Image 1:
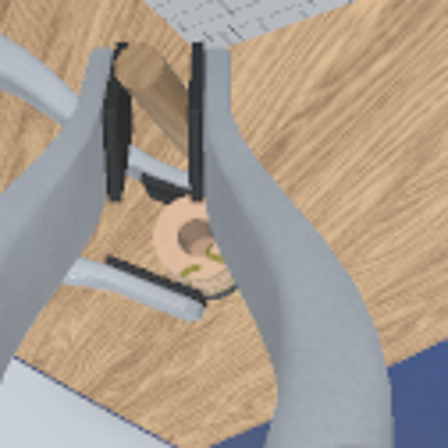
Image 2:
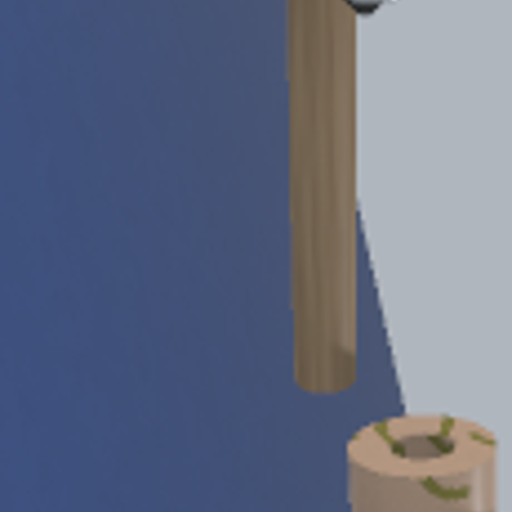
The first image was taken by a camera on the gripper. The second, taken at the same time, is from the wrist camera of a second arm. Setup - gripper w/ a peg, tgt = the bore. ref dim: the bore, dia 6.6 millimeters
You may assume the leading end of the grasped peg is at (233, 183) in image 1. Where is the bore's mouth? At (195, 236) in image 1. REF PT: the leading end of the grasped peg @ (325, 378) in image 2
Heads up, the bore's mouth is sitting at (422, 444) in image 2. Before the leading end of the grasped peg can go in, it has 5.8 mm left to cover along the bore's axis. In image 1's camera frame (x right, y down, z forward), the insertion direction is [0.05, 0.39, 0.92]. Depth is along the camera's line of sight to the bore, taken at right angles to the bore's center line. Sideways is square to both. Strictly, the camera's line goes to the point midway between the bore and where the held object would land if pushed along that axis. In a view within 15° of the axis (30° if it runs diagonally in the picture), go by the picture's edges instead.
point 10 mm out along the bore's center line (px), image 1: (188, 223)
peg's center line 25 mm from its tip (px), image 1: (198, 140)
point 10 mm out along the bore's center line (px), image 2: (420, 352)
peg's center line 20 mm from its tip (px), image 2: (322, 196)
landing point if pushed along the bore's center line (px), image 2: (328, 430)
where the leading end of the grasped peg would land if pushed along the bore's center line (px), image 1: (236, 191)
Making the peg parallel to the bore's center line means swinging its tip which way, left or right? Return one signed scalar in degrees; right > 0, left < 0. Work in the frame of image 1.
-6
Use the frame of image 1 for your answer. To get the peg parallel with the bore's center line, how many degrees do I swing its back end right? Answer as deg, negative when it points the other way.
6
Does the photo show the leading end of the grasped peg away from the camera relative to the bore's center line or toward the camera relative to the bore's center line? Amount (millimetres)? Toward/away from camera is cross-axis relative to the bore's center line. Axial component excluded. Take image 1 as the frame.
5 mm away
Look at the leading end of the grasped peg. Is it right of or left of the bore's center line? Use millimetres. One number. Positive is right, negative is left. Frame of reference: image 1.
10
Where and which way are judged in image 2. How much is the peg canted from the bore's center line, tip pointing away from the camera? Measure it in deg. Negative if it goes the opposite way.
7
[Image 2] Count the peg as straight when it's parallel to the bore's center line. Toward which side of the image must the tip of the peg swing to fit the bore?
Right
